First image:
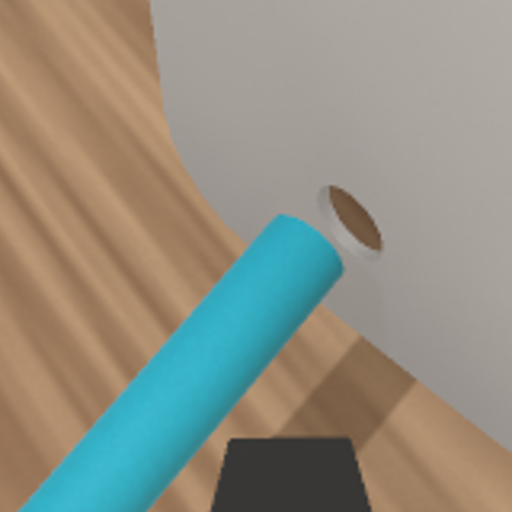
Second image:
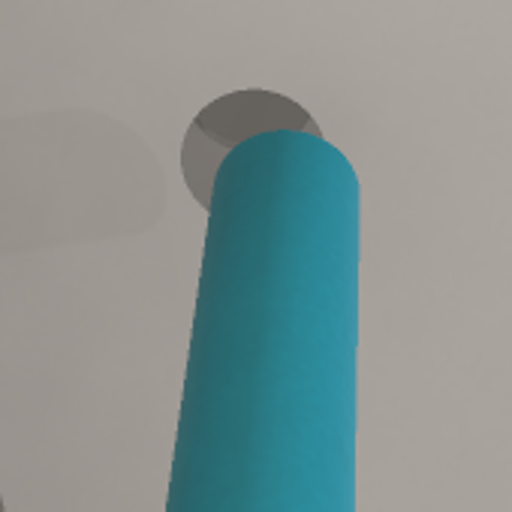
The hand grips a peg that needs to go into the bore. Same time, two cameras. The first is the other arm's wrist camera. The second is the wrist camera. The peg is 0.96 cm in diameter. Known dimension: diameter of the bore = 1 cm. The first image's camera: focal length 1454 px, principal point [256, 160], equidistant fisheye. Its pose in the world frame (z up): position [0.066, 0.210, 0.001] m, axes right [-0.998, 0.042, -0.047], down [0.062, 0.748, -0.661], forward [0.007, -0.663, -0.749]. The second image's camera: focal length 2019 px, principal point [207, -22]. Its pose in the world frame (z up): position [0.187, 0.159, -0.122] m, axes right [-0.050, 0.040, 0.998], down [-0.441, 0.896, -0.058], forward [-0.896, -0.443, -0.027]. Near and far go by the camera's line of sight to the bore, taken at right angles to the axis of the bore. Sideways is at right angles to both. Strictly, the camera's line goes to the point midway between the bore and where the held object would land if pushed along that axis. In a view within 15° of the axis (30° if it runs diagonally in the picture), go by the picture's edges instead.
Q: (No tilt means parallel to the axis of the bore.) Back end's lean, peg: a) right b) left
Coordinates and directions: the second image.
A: b

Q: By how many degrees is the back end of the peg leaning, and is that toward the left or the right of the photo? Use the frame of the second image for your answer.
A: 4°, toward the left.

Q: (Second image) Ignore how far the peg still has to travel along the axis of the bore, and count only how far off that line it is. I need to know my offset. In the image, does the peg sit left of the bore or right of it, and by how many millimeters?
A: Right of it, 2 mm

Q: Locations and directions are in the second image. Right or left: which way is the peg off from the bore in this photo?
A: It's off to the right.

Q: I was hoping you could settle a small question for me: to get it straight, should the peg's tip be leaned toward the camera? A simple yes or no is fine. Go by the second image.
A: No

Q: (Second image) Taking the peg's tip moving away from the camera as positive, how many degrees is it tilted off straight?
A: -9°
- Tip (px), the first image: [306, 247]
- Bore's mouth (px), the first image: [349, 223]
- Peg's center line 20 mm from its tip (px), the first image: [192, 383]
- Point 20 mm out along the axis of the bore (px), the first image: [217, 330]
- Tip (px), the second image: [286, 194]
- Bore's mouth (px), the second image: [253, 158]
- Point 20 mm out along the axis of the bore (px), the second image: [257, 275]
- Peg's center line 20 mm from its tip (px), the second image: [271, 376]
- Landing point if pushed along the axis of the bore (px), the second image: [283, 158]
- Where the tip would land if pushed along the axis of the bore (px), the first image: [350, 212]

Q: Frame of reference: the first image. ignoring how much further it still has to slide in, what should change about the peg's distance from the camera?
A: make it farther
